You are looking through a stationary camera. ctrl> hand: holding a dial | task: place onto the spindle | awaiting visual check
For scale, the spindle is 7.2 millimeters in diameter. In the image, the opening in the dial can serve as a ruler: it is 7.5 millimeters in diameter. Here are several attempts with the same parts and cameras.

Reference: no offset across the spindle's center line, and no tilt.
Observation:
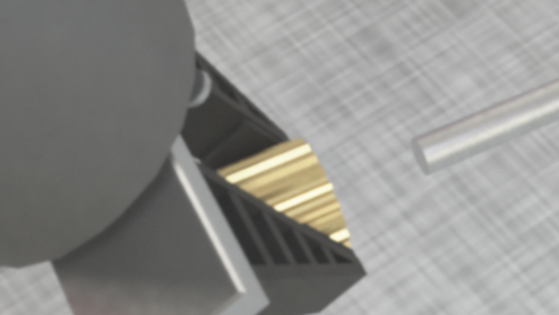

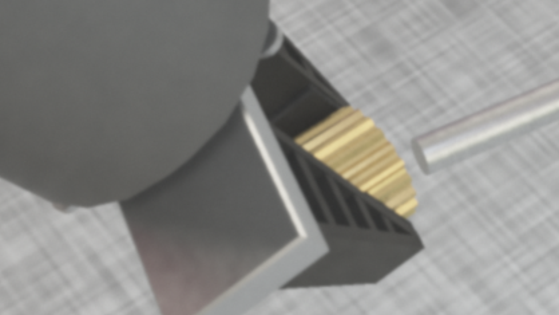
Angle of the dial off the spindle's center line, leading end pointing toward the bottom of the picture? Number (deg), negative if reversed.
-10

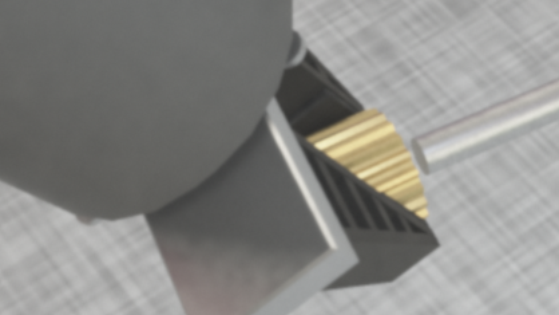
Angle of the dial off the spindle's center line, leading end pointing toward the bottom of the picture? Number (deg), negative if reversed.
-2

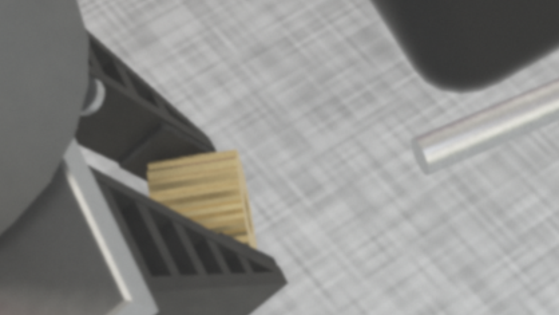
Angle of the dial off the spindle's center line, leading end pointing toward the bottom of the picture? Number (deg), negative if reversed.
14

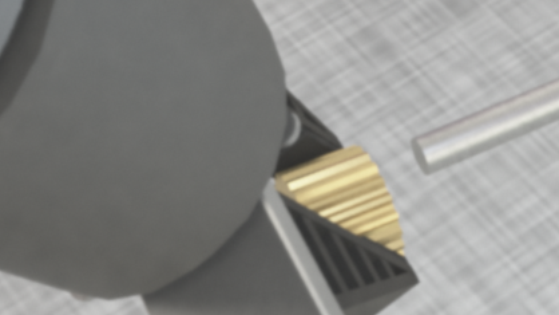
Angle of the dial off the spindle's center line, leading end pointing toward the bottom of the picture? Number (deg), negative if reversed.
2
